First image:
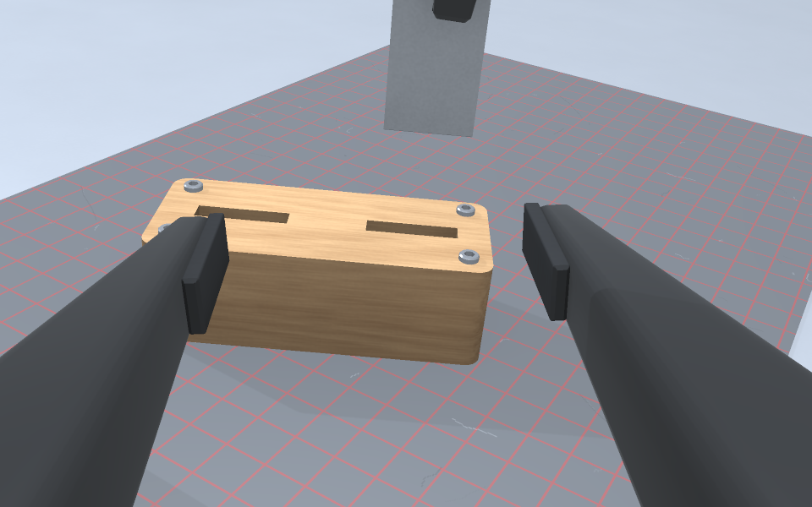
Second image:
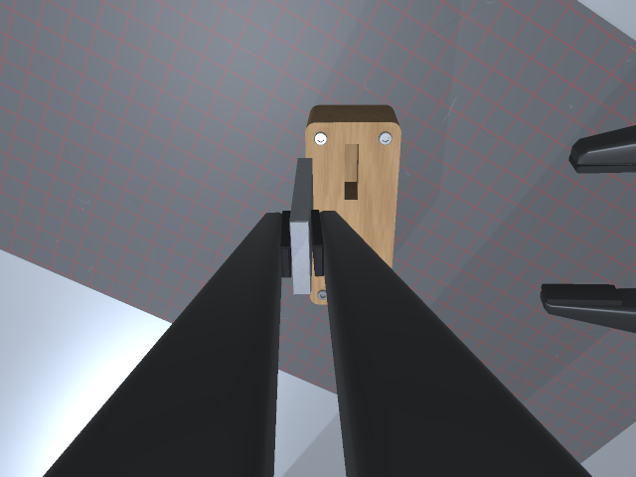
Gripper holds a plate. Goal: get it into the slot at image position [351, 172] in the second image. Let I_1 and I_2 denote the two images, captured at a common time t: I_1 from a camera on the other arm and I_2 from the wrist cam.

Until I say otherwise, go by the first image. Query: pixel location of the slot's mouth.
x=412, y=229
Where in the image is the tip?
x=428, y=129
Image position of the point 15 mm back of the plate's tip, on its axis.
x=434, y=69
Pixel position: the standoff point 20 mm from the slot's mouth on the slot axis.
x=419, y=151
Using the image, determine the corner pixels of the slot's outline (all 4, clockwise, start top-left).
x=367, y=220, x=457, y=228, x=457, y=238, x=365, y=230
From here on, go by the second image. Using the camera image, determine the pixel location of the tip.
x=306, y=188
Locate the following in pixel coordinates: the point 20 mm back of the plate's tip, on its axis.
x=304, y=215
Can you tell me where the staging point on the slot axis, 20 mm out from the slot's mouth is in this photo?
x=352, y=194
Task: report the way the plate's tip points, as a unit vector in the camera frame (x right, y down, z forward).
[0.01, -0.48, 0.88]
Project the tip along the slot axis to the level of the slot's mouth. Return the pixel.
x=309, y=168
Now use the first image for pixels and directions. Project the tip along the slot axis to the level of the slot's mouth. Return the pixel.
x=420, y=200
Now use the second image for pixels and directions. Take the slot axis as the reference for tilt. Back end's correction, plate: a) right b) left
b
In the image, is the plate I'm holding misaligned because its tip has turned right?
No
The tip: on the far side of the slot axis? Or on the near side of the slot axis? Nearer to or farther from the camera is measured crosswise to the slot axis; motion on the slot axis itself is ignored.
near side
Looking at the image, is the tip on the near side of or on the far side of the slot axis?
near side
